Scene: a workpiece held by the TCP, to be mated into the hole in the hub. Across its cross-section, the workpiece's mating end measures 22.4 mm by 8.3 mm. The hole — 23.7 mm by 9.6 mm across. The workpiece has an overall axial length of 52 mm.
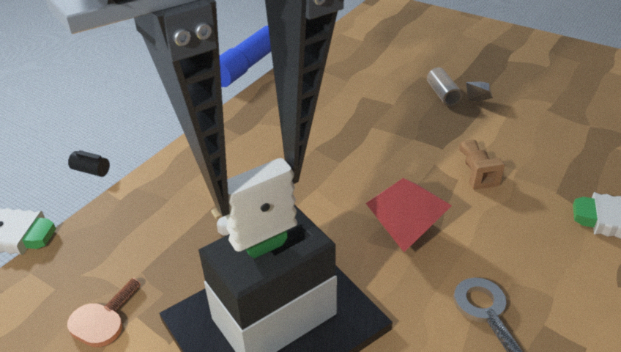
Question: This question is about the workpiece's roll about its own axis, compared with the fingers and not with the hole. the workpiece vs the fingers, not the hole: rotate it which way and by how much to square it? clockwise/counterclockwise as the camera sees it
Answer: counterclockwise, 5°
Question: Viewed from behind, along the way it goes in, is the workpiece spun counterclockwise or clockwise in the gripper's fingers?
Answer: clockwise
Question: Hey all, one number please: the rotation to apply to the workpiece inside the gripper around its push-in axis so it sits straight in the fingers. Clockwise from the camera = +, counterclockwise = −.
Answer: -5°
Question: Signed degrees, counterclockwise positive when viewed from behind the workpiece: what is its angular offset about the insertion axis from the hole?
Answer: -5
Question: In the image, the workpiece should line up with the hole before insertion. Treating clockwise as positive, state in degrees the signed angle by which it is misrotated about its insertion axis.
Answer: +5°
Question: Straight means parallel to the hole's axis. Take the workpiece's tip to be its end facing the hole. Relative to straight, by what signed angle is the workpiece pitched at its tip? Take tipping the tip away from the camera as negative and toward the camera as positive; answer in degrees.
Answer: -2°
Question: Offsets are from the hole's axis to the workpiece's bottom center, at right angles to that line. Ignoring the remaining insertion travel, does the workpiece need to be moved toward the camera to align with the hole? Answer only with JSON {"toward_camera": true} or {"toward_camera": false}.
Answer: {"toward_camera": false}
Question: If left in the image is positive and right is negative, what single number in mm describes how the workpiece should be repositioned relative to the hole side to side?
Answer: -12.6 mm
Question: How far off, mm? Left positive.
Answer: 12.6 mm
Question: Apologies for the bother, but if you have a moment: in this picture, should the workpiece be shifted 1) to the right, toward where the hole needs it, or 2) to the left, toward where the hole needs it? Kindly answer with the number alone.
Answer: 1
